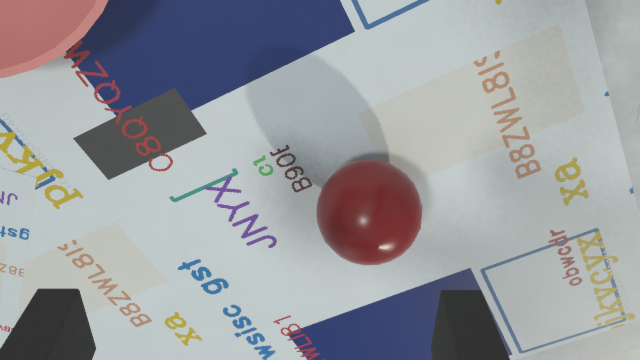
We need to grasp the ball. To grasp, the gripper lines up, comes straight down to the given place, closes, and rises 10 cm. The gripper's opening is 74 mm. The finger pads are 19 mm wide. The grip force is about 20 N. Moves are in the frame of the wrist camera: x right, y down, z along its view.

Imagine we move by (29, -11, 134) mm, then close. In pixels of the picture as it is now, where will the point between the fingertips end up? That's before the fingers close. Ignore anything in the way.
(358, 222)

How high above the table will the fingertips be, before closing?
12 mm

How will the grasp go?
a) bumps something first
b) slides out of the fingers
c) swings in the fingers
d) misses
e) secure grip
e

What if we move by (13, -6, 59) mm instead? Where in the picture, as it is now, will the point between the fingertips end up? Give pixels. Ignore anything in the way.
(321, 256)
